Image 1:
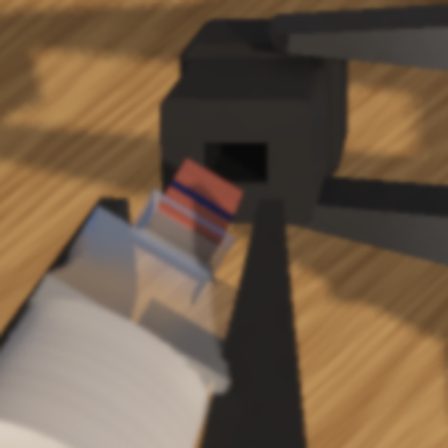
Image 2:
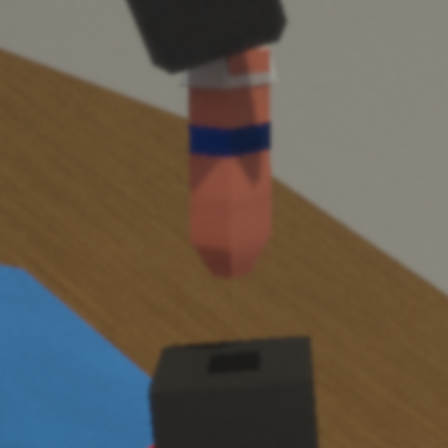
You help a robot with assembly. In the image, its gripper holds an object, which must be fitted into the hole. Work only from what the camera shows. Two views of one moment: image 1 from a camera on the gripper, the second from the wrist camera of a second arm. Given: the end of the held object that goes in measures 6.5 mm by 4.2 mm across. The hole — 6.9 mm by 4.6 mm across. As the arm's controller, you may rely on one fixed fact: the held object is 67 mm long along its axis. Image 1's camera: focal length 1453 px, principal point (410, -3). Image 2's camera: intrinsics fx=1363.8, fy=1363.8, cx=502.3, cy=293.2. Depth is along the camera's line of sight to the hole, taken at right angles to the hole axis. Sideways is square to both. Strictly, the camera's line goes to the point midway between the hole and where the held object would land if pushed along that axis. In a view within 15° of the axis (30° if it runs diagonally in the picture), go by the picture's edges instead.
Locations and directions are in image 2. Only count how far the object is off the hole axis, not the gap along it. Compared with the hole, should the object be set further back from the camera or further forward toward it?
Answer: Further forward

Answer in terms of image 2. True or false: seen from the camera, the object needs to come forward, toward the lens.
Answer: True

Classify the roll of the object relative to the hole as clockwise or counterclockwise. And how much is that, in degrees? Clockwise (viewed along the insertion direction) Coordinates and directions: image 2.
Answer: 32° clockwise

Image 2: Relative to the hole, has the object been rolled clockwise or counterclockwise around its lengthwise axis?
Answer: Clockwise

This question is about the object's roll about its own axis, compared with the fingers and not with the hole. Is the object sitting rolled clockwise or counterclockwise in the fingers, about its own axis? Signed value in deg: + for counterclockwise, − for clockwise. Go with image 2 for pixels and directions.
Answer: -32

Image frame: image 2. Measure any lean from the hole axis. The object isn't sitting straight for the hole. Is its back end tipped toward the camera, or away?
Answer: Toward

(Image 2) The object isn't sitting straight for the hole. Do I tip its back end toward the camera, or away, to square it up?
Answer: Away

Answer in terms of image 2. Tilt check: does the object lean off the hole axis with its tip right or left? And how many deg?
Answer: 4° left

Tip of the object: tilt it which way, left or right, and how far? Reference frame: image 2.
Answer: 4° to the right

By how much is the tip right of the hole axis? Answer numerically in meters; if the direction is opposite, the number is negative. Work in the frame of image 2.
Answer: 0.0004

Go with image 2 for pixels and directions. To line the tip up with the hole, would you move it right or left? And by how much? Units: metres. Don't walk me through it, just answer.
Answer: 0.0004 m left
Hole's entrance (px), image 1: (236, 162)
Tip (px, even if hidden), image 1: (208, 183)
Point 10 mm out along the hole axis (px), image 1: (221, 194)
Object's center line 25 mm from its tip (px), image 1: (169, 260)
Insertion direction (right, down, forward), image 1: [0.03, -0.21, 0.98]
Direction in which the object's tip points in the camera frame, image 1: [0.00, -0.14, 0.99]
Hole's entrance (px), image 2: (234, 362)
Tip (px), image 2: (231, 274)
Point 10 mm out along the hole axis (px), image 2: (225, 254)
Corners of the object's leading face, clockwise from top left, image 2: (212, 276), (232, 269), (250, 272), (231, 279)
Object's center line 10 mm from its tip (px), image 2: (230, 166)
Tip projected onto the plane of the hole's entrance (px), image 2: (238, 357)
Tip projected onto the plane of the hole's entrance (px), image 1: (220, 159)
